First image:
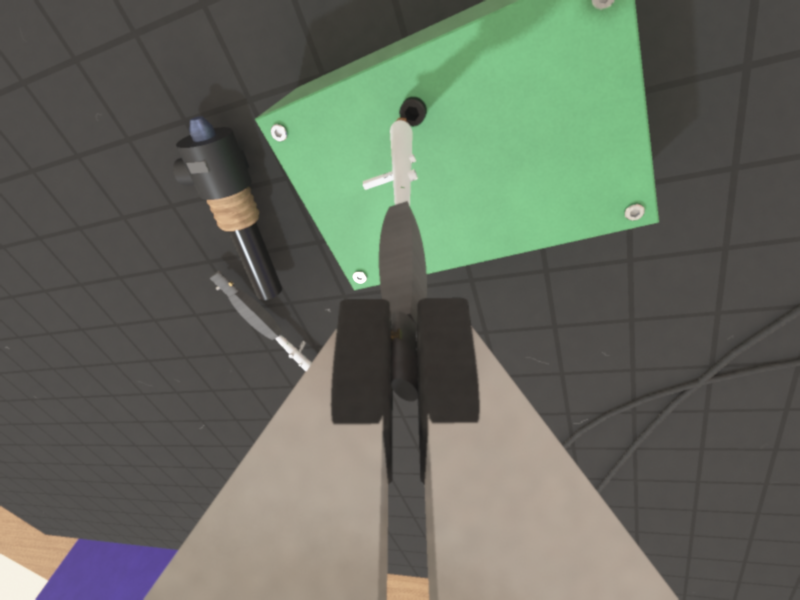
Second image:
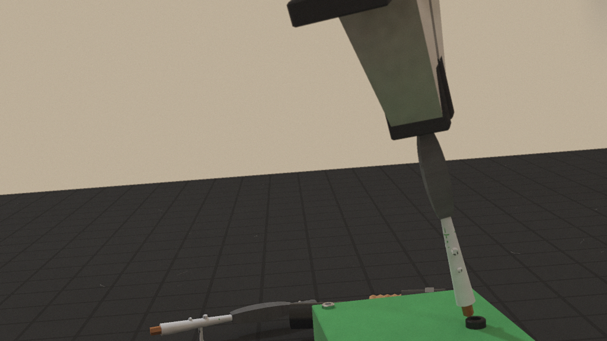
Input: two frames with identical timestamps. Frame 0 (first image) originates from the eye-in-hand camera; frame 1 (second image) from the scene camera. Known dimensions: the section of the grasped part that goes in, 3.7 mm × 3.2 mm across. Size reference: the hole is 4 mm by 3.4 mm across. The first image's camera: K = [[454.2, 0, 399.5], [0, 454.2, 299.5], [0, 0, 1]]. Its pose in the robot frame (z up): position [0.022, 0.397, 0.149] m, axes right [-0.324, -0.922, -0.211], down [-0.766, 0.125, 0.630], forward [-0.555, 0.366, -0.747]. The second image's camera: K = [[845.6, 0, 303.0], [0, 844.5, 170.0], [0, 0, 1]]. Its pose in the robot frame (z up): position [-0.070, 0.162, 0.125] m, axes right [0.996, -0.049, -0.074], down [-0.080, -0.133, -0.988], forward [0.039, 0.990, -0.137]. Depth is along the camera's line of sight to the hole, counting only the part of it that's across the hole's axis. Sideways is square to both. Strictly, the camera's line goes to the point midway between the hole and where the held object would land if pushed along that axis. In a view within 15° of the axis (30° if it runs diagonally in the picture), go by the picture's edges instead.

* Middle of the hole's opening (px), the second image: x=475, y=318
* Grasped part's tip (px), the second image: x=468, y=314
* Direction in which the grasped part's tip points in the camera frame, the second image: [0.27, 0.92, 0.29]
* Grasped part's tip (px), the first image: x=401, y=123
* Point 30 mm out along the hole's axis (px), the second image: x=471, y=230
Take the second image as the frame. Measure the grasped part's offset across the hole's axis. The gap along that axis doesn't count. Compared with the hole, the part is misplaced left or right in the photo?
Left
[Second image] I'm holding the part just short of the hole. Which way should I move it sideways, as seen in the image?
Right.
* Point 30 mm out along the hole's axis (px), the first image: x=383, y=162
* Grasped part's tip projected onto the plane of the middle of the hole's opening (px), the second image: x=468, y=315
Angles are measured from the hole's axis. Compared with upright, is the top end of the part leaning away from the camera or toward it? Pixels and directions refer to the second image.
toward
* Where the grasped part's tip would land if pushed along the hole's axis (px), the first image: x=401, y=122
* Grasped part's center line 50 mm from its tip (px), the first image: x=403, y=258
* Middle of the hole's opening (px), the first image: x=411, y=113
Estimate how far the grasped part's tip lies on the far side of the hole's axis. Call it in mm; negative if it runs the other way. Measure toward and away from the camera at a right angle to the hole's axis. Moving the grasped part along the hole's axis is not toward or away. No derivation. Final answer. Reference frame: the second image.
3
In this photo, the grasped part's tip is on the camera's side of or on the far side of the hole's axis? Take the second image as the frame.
Far side
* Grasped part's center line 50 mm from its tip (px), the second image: x=436, y=177
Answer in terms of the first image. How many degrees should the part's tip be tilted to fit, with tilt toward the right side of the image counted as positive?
15°
